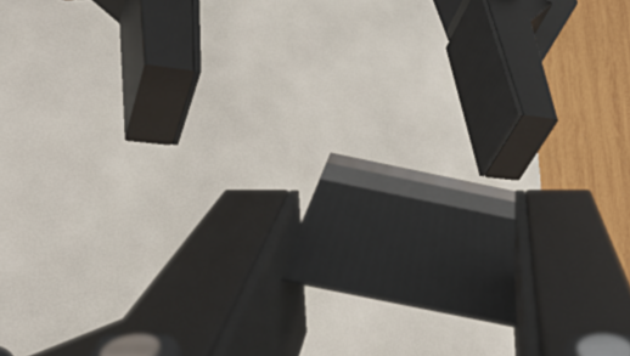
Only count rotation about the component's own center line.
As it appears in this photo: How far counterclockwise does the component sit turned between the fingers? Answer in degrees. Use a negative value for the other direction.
-13
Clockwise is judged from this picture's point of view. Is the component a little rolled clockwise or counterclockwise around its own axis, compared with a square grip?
Clockwise
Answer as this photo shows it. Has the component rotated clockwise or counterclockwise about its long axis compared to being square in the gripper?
Clockwise
